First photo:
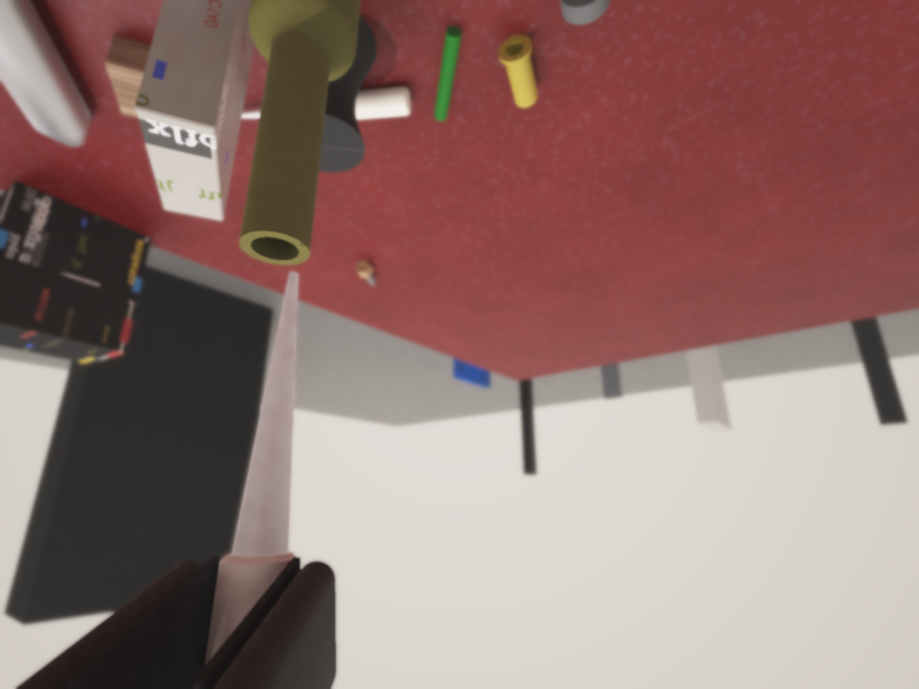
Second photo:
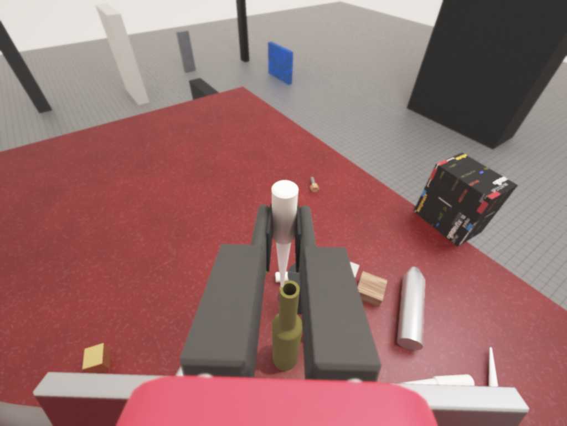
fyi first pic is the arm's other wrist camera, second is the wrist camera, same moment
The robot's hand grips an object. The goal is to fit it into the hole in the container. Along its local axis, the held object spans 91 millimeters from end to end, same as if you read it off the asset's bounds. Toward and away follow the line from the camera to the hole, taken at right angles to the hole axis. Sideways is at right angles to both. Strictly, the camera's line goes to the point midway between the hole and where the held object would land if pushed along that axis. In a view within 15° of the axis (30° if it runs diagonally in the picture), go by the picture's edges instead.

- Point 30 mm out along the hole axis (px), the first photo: [257, 382]
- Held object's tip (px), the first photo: [293, 273]
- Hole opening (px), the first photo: [275, 249]
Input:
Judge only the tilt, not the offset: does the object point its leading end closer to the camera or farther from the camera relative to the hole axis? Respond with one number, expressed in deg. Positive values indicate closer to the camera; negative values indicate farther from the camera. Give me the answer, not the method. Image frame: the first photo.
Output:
0
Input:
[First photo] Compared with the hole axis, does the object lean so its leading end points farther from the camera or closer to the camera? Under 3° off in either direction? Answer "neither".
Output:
neither
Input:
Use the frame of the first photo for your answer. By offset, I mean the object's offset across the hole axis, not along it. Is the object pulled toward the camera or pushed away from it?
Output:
pulled
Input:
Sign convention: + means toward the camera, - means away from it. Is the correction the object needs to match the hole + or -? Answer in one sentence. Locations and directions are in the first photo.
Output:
The correction is -.
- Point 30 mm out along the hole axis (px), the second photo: [291, 265]
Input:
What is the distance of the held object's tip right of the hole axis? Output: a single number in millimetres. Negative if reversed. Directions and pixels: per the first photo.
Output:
4.3
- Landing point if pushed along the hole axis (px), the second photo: [282, 290]
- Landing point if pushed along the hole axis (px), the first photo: [297, 245]
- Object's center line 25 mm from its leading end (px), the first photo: [280, 389]
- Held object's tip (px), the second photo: [282, 286]
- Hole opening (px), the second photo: [289, 289]
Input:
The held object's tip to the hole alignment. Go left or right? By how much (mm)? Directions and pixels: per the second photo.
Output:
5.4 mm right
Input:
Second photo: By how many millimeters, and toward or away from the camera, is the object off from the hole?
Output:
1.7 mm toward the camera.
